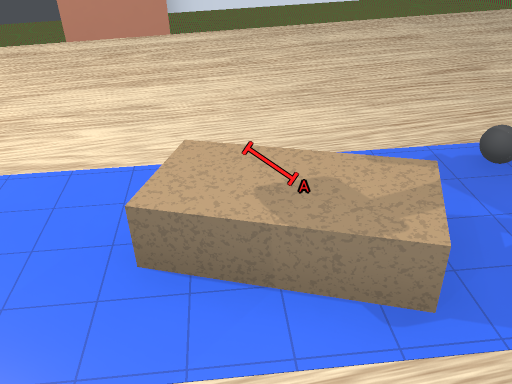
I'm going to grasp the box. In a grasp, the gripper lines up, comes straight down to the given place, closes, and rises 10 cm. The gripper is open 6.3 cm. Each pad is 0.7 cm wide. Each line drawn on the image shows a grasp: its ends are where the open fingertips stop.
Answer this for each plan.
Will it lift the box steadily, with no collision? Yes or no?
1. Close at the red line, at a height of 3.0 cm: No
